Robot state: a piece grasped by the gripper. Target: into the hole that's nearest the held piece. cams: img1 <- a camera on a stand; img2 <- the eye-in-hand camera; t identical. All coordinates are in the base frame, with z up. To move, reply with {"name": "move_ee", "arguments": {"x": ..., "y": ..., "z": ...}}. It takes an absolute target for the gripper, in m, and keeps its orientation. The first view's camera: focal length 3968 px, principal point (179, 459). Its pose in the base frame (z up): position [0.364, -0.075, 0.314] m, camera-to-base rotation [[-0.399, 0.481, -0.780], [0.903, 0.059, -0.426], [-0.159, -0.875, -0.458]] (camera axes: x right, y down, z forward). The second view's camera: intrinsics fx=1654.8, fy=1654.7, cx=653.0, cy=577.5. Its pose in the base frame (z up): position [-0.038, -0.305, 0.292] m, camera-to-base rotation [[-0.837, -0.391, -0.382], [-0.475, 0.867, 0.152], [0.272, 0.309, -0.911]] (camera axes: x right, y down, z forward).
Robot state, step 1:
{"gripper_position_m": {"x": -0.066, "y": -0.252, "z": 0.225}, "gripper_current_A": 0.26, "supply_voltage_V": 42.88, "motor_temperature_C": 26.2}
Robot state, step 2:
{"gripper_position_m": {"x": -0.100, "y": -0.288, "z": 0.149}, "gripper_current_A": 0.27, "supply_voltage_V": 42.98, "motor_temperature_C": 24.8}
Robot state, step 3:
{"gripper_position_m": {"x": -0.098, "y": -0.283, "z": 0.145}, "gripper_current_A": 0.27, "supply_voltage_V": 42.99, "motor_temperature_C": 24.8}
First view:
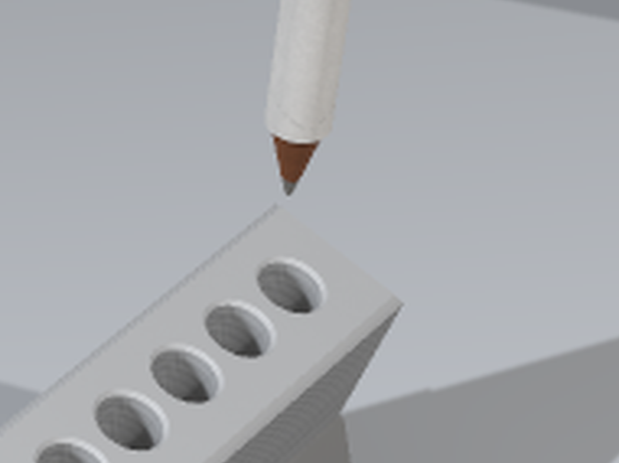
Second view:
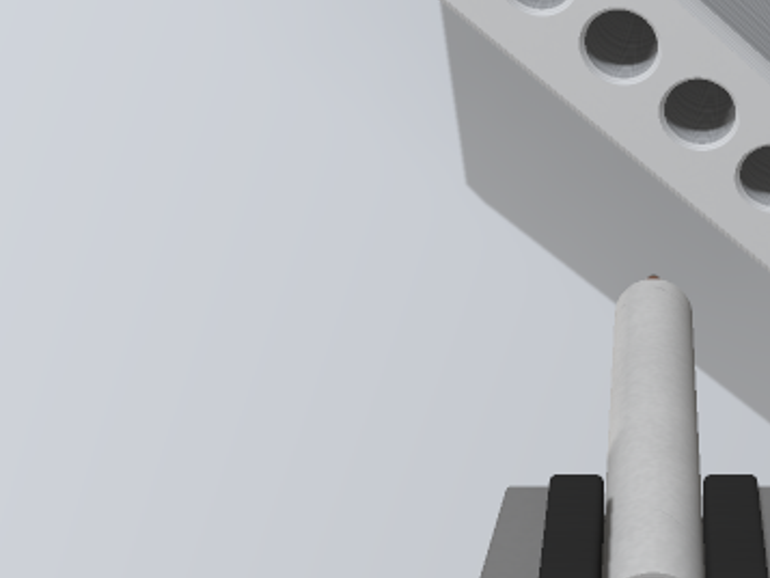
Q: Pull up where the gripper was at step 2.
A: {"x": -0.100, "y": -0.288, "z": 0.149}

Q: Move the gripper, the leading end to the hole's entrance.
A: {"name": "move_ee", "arguments": {"x": -0.103, "y": -0.307, "z": 0.112}}
